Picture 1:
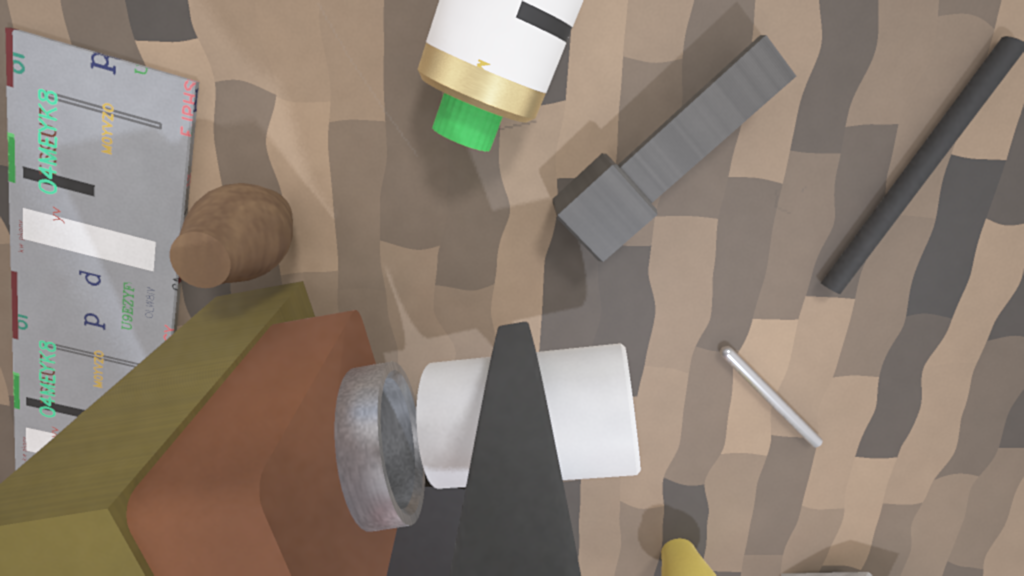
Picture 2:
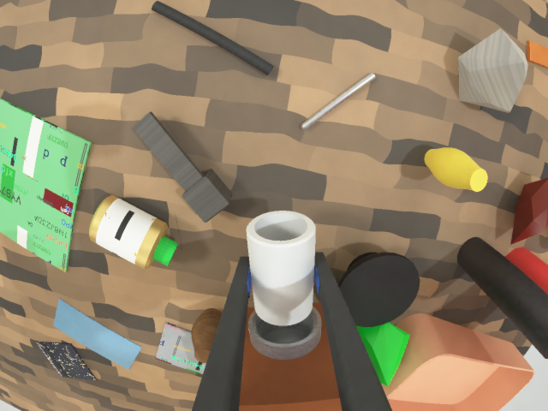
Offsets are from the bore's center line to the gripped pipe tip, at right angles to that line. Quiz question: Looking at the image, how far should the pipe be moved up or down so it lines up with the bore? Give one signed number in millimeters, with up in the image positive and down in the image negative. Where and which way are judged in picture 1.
-3.2 mm
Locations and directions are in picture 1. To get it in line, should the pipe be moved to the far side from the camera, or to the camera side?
To the camera side, 4.7 mm.
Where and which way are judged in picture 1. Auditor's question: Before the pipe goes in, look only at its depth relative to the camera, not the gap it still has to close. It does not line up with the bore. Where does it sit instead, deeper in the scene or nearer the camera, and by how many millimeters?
Deeper in the scene, 4.7 mm
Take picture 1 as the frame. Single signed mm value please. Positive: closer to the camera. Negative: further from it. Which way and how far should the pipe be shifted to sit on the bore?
4.7
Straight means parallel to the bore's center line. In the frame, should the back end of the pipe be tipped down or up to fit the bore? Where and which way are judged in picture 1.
up
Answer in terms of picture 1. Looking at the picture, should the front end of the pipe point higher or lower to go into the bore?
lower
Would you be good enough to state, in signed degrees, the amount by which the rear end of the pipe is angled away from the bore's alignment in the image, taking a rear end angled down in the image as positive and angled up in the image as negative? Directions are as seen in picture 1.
+4°
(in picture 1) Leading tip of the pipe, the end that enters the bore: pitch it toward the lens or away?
Toward the lens
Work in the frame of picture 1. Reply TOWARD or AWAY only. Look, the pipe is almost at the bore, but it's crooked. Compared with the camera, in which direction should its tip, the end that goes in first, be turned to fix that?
TOWARD
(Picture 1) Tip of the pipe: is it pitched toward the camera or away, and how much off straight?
Away, 5°
